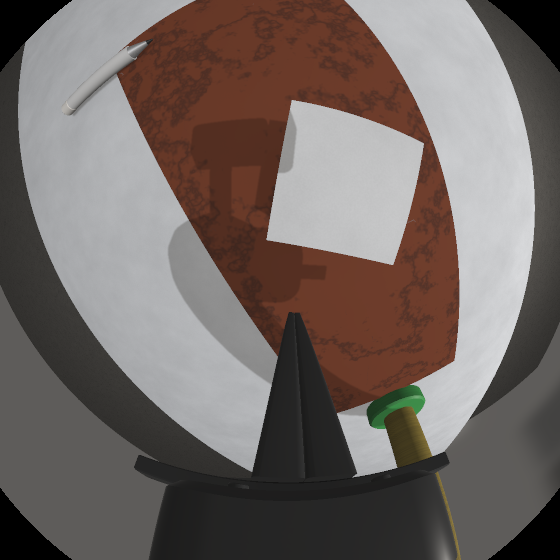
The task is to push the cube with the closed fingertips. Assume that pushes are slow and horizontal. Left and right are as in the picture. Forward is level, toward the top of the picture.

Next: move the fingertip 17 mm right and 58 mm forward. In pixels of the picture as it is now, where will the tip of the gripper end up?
(330, 223)

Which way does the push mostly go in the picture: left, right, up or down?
up

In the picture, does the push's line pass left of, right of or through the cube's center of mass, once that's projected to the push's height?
Through it

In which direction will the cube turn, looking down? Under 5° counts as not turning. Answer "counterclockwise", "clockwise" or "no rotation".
no rotation

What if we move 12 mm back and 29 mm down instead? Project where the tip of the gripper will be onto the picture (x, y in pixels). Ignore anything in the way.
(291, 311)

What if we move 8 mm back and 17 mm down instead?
(292, 315)

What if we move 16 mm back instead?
(292, 340)

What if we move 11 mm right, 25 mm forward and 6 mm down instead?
(313, 278)

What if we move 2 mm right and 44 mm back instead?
(294, 368)

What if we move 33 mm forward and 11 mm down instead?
(294, 262)
